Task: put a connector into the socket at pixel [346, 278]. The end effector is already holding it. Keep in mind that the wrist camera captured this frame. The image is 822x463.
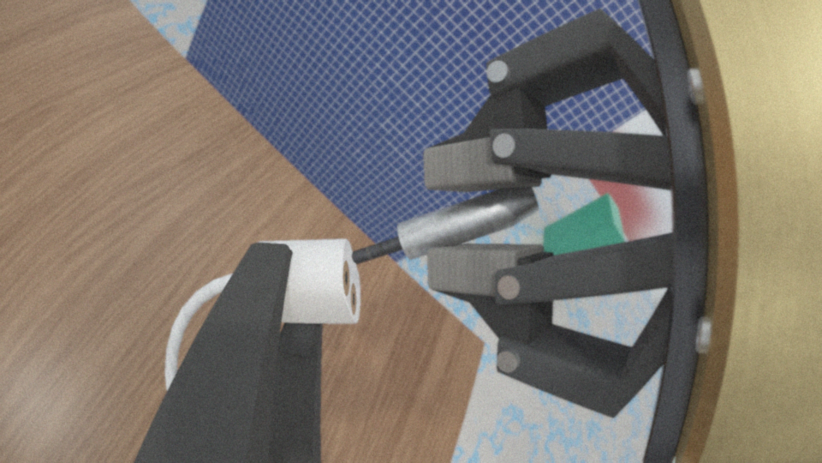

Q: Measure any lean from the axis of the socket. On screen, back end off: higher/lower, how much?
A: Higher, 15.0°

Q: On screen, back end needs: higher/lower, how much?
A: Lower, 15.0°

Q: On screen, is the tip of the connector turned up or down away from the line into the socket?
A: down

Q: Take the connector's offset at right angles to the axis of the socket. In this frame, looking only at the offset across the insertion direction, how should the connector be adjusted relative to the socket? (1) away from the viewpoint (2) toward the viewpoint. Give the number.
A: 1

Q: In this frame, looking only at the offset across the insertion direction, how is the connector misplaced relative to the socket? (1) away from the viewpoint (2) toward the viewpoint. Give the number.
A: 2

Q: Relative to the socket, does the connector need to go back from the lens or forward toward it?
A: Back from the lens, 6.9 mm.

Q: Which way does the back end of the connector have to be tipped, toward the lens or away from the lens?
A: Away from the lens

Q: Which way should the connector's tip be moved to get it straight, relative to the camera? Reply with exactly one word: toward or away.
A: toward

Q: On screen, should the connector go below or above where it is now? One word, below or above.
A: below

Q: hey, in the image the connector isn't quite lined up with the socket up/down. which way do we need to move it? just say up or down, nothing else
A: down
